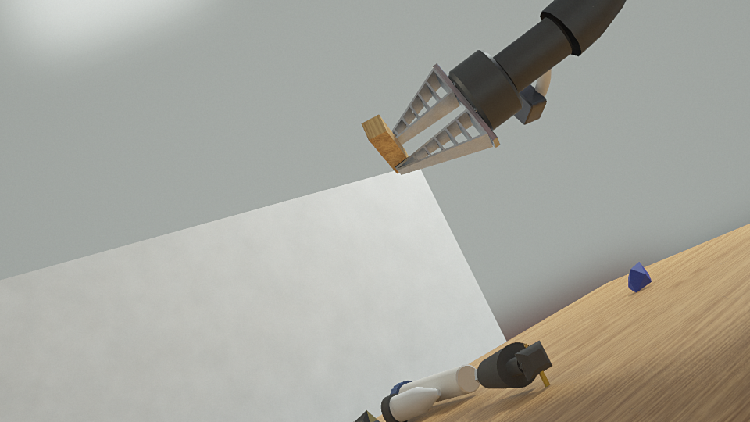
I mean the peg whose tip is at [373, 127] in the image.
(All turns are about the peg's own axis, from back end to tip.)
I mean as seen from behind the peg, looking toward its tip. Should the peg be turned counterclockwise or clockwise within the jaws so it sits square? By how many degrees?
11 deg clockwise

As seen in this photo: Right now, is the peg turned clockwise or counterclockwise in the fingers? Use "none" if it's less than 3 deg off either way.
clockwise
